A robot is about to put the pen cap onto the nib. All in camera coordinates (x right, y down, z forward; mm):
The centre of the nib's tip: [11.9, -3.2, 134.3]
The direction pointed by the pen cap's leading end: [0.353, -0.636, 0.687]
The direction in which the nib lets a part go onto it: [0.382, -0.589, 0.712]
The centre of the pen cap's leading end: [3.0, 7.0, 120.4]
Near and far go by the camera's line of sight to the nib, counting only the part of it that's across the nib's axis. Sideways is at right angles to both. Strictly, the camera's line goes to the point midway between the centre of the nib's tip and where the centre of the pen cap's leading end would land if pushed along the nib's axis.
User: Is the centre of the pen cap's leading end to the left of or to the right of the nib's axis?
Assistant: left
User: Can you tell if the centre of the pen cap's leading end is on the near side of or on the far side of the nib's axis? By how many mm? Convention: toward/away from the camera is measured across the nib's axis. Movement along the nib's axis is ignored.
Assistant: near side, 0.5 mm
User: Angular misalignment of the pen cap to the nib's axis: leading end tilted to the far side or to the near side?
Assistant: near side
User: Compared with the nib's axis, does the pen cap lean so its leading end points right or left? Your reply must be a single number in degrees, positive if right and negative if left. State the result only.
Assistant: -3
